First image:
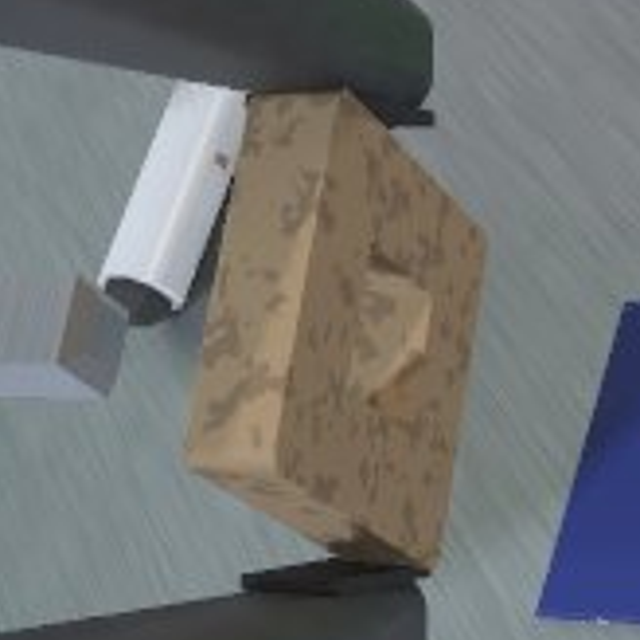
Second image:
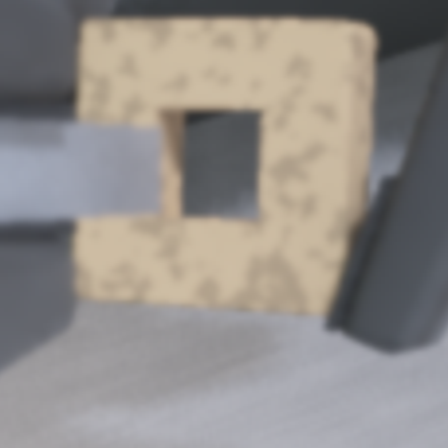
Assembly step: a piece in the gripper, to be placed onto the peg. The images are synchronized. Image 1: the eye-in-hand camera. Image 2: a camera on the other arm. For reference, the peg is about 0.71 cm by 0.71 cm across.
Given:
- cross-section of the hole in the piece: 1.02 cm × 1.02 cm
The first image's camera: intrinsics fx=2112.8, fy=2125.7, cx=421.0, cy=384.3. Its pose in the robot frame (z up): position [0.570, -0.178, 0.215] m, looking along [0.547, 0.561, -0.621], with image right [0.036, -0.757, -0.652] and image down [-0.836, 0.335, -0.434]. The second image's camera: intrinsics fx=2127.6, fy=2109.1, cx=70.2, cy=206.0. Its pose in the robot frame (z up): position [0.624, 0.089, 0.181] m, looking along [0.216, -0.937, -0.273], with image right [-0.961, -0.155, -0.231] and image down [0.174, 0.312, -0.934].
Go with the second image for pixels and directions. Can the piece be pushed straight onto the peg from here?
No. Twist the piece 2° clockwise, as seen from its tail end. Then push it straight on.
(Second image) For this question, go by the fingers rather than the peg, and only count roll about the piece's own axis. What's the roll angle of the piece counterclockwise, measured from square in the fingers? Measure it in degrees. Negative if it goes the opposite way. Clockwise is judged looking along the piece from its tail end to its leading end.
-20
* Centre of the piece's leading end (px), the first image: (304, 339)
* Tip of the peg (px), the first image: (108, 336)
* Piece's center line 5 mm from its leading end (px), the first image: (368, 340)
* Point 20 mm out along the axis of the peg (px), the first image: (352, 338)
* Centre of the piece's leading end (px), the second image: (206, 164)
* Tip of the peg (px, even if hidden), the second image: (128, 170)
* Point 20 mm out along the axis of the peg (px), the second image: (217, 170)
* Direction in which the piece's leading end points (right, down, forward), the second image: [-0.43, 0.01, -0.90]
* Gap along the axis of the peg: 16.6 mm
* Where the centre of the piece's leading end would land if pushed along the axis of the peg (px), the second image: (131, 163)
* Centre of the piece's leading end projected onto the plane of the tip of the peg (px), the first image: (103, 337)
